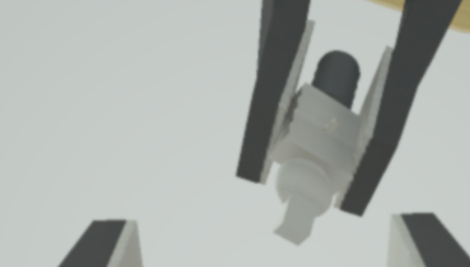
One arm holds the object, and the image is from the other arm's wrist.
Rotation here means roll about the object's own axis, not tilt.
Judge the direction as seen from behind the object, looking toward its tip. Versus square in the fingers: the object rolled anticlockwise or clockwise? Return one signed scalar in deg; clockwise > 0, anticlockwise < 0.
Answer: -17.6

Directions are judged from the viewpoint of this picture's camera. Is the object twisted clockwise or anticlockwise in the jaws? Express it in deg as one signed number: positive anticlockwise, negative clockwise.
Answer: -17.6
